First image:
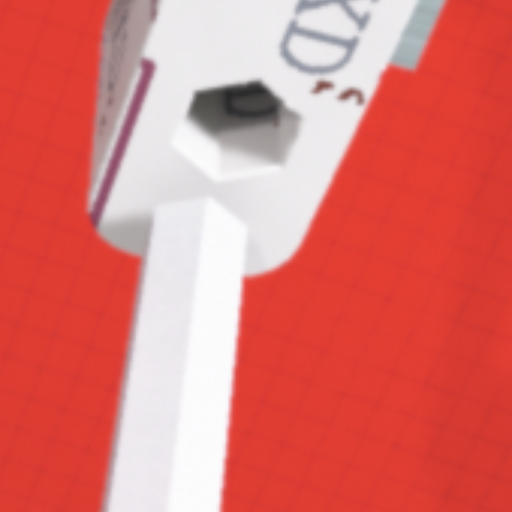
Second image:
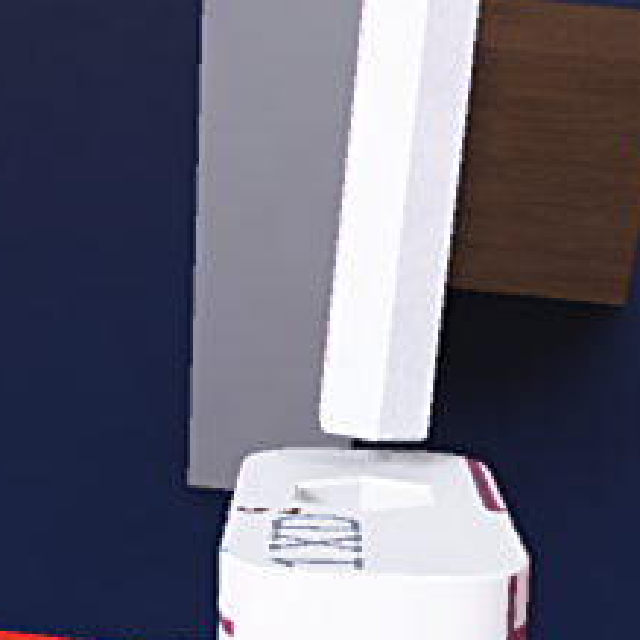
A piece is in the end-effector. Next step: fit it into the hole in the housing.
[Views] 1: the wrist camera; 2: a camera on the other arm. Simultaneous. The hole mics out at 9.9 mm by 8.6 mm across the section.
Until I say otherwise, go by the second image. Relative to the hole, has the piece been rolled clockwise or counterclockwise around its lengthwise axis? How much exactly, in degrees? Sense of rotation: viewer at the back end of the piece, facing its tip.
3° counterclockwise
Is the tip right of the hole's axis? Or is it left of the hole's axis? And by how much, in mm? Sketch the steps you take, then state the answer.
Tip at (371, 431), hole at (363, 493)
Gap along the axis ≈ 2.6 mm
Pushed straight in, it lands at (370, 466)
Its miss has a component of 5.6 px right
Scale that way ≈ 14.33 px/mm
Offset = 5.6 / 14.33 = 0.4 mm
Answer: 0.4 mm right
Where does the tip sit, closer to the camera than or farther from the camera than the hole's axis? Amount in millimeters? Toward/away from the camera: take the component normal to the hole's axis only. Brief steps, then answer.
The second image: tip at (371, 431), hole at (363, 493)
The first image: tip at (195, 232), hole at (238, 131)
Let g be the gap along the axis, d the offset away from the second image's camera, and s the offset to the right in the second image
s ≈ 0.4 mm
In the second image it looks 4.5 mm out along the axis: 0.98 g + 0.22 d = 4.5
In the first image it looks 8.1 mm out along the axis: 0.63 g + 0.73 d - 0.27 s = 8.1
Solving: g = 2.6 mm, d = 9.0 mm
Answer: 9.0 mm farther
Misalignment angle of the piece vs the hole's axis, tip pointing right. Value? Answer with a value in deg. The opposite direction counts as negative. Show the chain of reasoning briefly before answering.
Tip at (371, 431)
20 mm back along its center line: (403, 149)
If it were straight, that would be at (381, 148)
The difference has a component of 22.2 px right
At about 14.4 px/mm, that's 22.2 / 14.4 = 1.5 mm
Its back end leans asin(1.5 / 20) = 4° that way, so its tip points left
Answer: -4
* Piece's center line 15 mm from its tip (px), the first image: (178, 364)
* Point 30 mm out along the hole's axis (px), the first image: (240, 418)
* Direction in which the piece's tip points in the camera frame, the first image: [0.11, -0.70, 0.71]
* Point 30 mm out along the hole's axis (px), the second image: (379, 31)
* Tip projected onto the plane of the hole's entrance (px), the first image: (195, 211)
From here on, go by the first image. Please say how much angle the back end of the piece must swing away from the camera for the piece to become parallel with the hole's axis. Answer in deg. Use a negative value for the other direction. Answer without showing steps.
1
